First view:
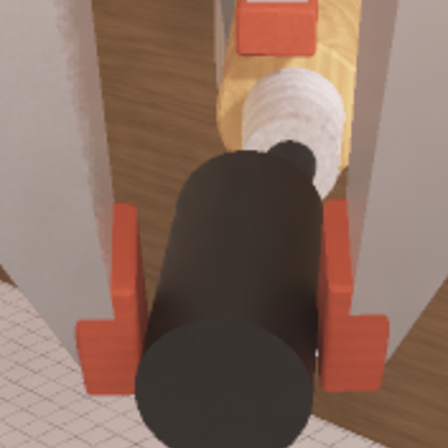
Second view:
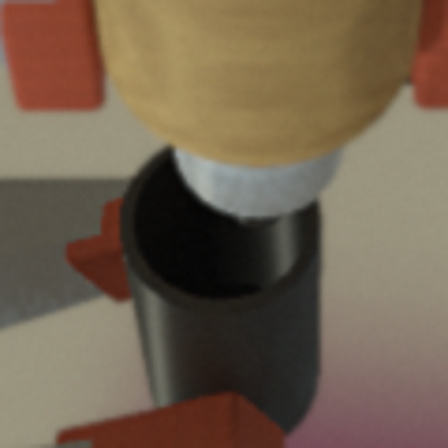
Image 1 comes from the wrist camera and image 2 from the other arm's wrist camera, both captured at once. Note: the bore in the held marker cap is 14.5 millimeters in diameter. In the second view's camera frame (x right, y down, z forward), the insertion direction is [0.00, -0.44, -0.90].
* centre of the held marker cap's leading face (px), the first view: x=250, y=217
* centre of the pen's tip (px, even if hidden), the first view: x=287, y=202
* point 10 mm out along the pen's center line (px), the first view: x=284, y=241
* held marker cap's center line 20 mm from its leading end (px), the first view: x=236, y=310
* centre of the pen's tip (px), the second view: x=259, y=204
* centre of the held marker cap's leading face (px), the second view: x=220, y=219
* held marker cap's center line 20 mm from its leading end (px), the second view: x=228, y=312
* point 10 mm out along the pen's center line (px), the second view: x=260, y=259
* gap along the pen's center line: 1.05 cm
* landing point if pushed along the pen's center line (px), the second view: x=217, y=159
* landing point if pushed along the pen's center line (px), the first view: x=254, y=176
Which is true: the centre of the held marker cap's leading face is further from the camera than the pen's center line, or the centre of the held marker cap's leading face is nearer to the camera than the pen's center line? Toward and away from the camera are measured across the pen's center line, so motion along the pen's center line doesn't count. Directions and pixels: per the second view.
further
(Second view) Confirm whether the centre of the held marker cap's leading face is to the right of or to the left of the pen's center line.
left
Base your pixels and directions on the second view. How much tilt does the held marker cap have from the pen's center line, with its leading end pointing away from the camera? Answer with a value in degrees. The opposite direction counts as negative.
-1
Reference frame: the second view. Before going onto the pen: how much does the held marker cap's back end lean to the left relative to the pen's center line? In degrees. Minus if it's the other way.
-1
